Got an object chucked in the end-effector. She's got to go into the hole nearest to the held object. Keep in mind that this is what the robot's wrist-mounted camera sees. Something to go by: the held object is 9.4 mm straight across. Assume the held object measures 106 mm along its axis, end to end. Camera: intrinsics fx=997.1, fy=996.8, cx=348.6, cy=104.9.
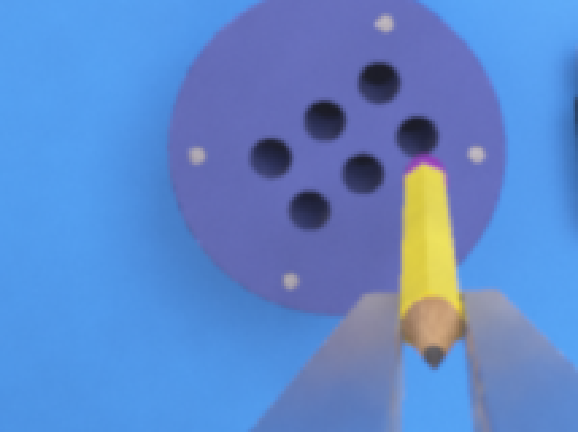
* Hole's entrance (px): [417, 136]
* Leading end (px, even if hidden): [425, 173]
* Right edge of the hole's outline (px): [438, 136]
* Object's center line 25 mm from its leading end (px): [426, 201]
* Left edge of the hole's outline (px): [395, 136]
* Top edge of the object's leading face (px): [425, 158]
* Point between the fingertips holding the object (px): [431, 302]
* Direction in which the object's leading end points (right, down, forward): [0.06, -0.15, 0.99]
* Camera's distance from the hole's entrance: 25.3 cm
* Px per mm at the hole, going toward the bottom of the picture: 3.9

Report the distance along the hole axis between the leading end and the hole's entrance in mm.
Can't tell exactly when looking along the axis: roughly 14 to 40 mm. A look from the side would help.
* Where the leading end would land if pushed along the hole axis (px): [418, 149]

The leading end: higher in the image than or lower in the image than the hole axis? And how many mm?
3.3 mm lower

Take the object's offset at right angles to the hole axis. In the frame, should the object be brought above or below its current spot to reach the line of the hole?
Above

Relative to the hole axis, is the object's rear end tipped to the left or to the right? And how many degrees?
3° left
